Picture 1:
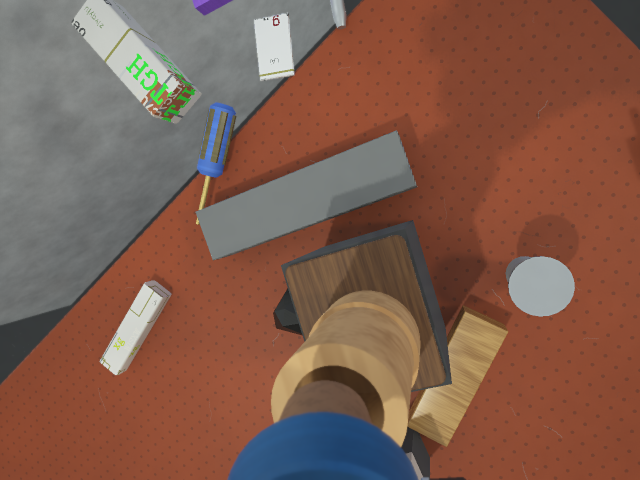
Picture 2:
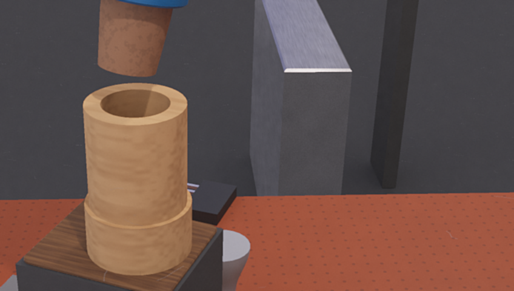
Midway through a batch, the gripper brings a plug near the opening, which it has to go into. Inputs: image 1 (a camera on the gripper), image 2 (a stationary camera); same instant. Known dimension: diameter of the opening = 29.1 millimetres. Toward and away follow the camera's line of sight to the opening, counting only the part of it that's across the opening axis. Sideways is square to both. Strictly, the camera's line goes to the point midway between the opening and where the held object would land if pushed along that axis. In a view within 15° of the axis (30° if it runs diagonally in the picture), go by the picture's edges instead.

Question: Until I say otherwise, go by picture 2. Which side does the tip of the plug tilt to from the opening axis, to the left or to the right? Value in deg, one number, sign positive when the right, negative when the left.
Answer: -10
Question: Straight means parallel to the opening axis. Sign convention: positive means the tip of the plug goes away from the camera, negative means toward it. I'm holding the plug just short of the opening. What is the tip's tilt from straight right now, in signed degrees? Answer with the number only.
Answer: -8
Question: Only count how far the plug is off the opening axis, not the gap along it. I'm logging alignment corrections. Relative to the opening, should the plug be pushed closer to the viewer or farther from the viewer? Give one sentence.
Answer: It should be pushed closer to the viewer.
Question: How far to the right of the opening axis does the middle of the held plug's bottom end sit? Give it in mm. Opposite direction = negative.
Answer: -3
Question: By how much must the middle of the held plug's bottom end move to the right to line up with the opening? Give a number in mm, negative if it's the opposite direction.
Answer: 3
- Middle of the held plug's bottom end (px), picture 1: (325, 421)
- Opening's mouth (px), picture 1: (336, 411)
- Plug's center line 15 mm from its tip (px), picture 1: (324, 455)
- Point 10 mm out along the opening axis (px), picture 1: (329, 428)
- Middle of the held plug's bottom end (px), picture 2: (127, 68)
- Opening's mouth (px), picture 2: (135, 103)
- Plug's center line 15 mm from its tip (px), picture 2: (132, 32)
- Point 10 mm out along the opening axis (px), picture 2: (134, 80)
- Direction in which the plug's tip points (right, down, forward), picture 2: [-0.20, 0.93, 0.30]
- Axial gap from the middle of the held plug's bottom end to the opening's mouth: 14 mm
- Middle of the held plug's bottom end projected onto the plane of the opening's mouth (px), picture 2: (128, 100)
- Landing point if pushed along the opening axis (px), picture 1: (336, 398)
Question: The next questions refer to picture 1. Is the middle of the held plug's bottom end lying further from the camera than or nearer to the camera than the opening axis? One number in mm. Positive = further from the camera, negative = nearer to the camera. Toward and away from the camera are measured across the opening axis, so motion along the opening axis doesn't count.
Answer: -4
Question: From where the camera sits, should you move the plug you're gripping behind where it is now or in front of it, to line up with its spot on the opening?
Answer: Behind
